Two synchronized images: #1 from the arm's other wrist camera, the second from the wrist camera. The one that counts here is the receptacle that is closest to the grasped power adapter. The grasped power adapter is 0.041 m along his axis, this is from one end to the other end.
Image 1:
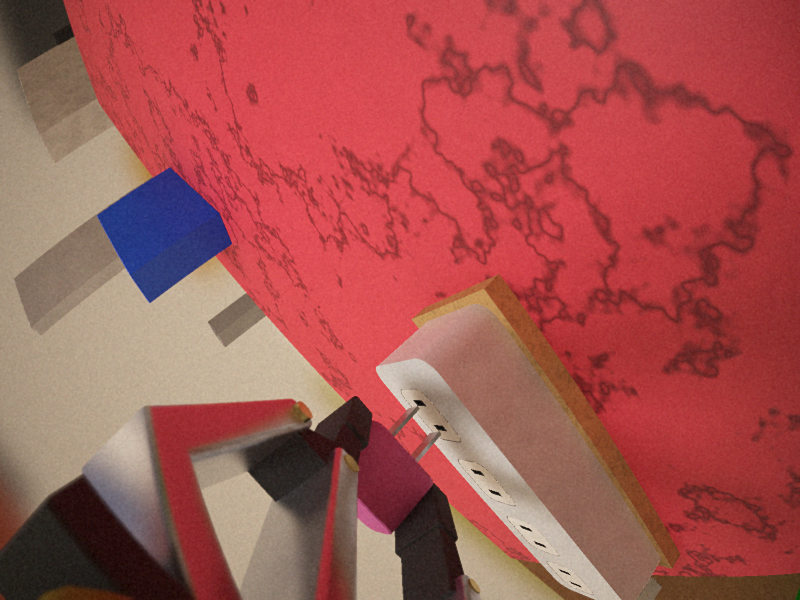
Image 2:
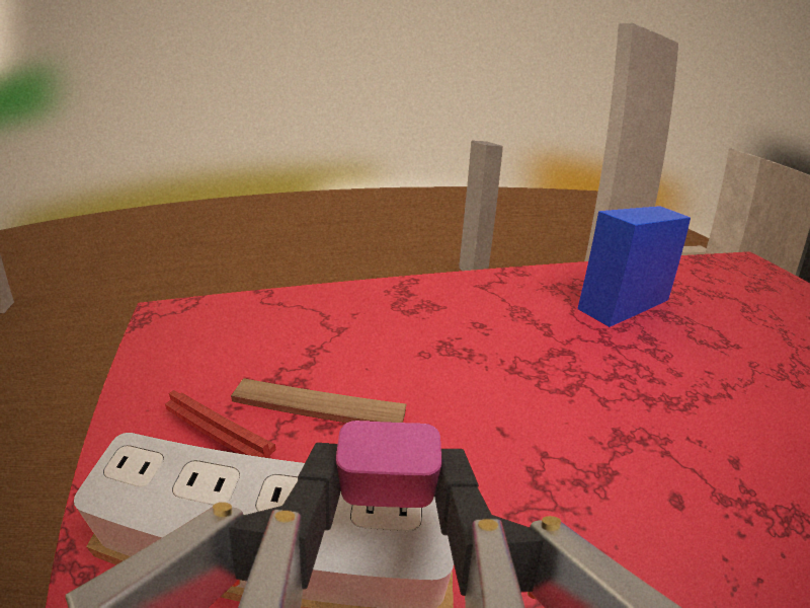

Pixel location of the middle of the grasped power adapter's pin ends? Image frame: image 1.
(425, 420)

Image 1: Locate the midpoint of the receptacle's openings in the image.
(430, 415)

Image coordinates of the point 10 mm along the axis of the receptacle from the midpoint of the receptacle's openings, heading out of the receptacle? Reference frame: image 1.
(411, 434)

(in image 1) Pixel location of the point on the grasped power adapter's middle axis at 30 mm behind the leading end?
(372, 479)

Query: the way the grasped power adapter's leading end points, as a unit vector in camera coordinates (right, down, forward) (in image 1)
[0.61, -0.53, 0.58]

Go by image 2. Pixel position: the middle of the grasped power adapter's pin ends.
(387, 504)

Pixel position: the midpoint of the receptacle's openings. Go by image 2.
(387, 507)

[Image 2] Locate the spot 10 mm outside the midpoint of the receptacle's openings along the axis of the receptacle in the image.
(387, 491)

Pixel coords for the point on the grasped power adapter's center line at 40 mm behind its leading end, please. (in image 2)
(389, 448)

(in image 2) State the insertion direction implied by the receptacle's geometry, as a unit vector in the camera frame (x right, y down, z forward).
[-0.05, 0.89, 0.45]

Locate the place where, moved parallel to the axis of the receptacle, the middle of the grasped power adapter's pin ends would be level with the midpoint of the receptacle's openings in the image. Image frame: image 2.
(387, 508)

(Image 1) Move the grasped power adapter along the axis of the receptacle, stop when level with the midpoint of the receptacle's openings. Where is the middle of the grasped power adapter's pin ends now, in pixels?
(430, 415)

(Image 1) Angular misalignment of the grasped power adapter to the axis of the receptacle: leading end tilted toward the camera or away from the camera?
away

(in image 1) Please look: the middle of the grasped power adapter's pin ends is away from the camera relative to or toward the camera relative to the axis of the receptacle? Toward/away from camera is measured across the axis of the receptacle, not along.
toward

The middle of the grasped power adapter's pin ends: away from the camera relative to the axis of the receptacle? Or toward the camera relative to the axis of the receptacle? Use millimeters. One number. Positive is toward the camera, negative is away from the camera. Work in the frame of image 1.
1

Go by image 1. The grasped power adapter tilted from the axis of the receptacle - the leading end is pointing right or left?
left
